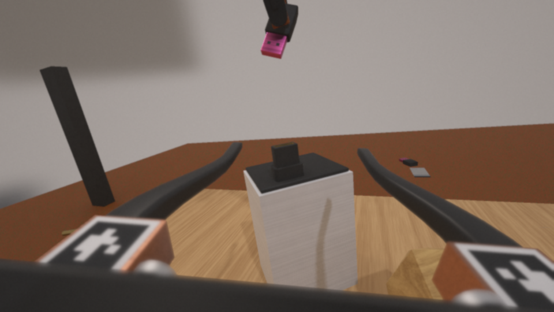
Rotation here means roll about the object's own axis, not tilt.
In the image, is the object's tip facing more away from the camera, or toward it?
toward
